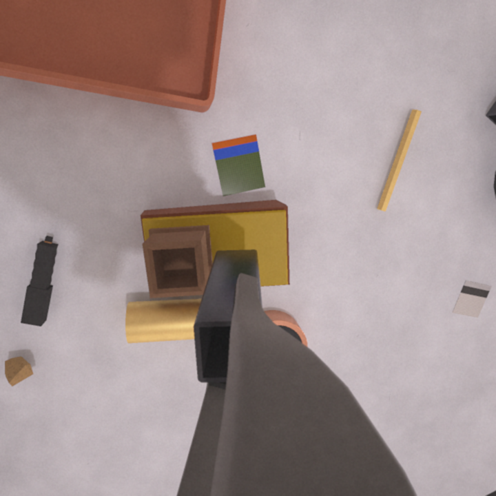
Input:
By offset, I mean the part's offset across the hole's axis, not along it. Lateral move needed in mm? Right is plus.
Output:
-29.1 mm
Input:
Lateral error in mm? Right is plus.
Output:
29.1 mm
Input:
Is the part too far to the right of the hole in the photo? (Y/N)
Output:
Y
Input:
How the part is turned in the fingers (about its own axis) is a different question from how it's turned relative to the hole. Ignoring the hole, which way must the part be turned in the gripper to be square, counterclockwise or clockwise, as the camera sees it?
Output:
It must be turned clockwise in the gripper.
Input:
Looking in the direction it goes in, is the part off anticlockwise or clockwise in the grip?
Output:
anticlockwise
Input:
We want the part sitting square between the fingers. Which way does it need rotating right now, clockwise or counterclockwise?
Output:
It needs rotating clockwise, by 19°.
